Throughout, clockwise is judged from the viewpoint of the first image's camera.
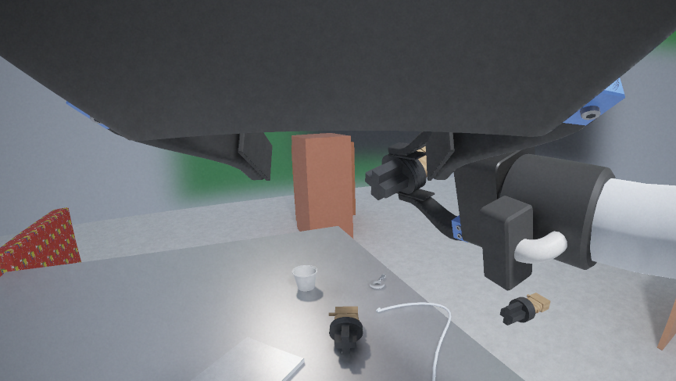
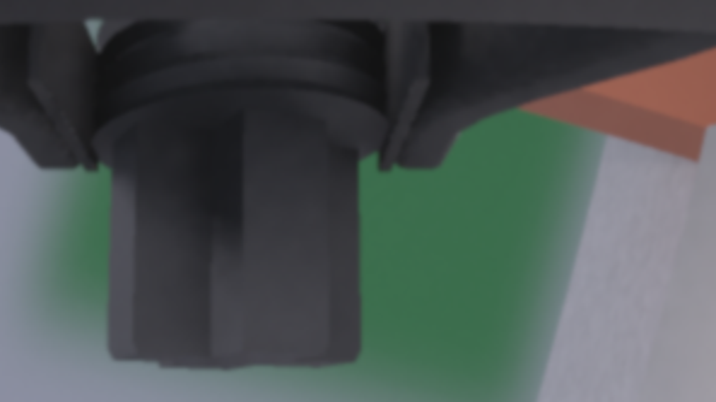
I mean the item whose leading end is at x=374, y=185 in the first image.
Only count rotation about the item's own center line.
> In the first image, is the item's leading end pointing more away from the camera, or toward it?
Toward
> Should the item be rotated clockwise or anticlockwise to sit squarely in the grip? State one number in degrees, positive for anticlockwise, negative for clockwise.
25
